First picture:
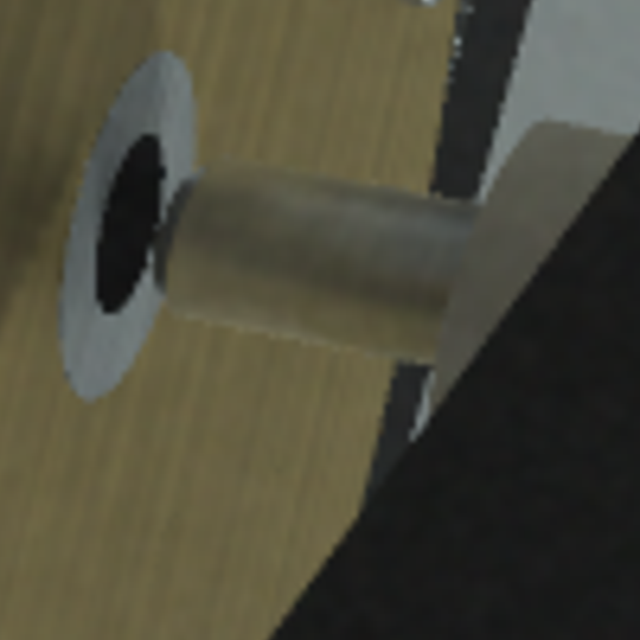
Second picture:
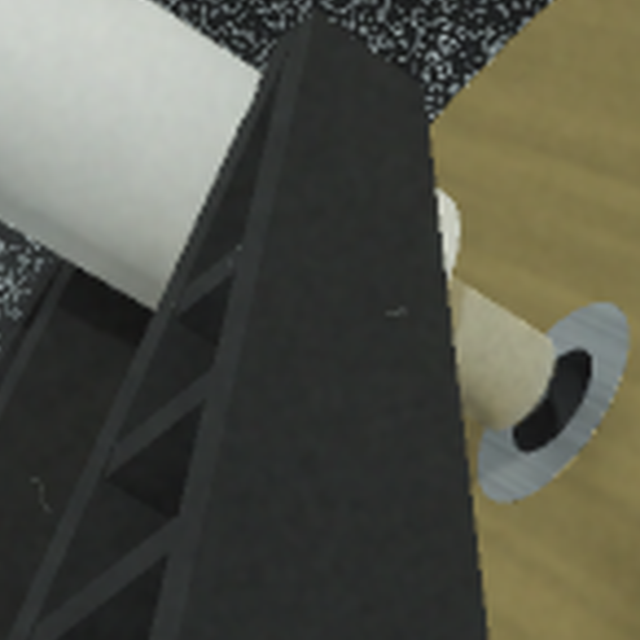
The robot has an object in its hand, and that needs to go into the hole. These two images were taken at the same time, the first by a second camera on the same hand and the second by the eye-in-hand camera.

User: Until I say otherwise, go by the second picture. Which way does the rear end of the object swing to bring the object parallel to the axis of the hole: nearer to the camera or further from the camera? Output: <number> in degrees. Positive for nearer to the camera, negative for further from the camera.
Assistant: -5

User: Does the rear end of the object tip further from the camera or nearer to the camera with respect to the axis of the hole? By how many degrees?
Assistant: nearer, 5°

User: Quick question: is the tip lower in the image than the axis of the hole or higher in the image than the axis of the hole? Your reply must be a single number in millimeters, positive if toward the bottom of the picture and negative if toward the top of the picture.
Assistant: 0.2

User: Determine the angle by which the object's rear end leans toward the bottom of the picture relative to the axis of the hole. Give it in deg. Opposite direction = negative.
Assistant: 1

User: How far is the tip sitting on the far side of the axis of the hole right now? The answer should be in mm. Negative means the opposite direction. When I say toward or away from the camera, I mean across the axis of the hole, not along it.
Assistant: -0.1
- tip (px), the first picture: (178, 230)
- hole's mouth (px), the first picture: (128, 223)
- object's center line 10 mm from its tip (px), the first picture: (470, 287)
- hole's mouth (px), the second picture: (553, 400)
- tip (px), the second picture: (528, 388)
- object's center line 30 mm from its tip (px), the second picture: (83, 112)
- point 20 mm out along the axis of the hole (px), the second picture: (265, 208)
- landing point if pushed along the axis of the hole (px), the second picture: (551, 404)
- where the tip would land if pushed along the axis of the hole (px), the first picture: (126, 224)

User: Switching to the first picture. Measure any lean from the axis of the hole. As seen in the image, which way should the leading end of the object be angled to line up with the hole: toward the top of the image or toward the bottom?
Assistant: bottom

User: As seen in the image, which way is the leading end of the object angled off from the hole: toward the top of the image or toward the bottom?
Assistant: top

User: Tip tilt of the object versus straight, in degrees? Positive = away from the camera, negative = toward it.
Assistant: +2°
